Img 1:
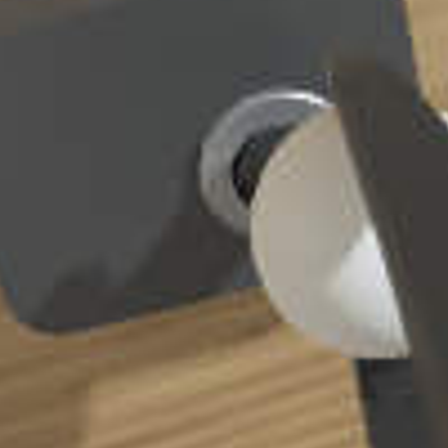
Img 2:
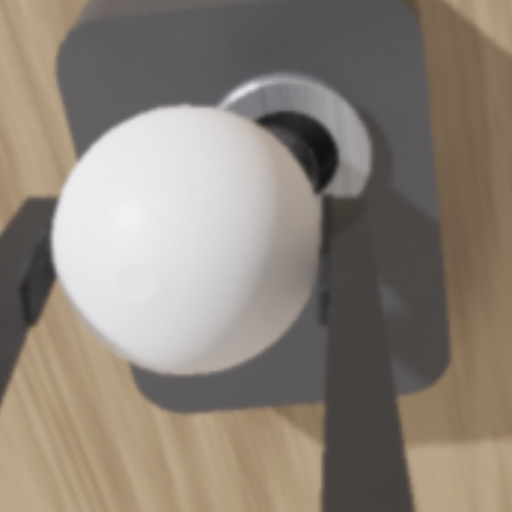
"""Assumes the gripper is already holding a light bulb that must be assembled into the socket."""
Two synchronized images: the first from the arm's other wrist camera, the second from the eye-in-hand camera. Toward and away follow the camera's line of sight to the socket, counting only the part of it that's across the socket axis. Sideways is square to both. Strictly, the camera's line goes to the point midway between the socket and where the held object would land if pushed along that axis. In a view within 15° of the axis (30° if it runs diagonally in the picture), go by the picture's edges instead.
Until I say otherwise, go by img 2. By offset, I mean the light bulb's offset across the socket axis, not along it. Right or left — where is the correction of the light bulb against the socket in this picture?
Right

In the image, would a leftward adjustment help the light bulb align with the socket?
No

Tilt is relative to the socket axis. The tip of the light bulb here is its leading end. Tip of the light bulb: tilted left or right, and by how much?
Right by 15°

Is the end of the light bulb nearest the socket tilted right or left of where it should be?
right

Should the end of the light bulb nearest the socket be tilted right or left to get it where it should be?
left

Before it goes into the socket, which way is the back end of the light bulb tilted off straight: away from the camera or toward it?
The back end is tilted 12° toward the camera.
